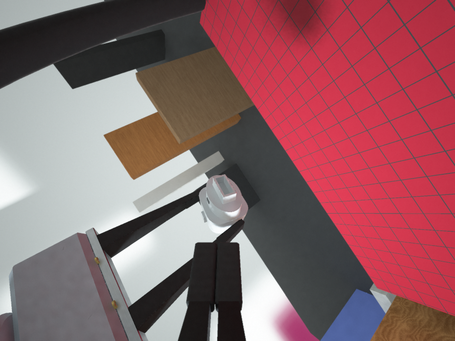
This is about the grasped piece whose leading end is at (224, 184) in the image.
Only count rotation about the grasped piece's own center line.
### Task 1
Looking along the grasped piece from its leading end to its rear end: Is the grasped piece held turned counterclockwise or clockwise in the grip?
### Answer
clockwise

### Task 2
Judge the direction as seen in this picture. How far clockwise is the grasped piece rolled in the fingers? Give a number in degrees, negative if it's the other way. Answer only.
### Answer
17.3

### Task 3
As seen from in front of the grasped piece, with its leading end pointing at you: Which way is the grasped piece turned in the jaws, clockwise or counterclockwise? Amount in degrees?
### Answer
17.3 degrees clockwise
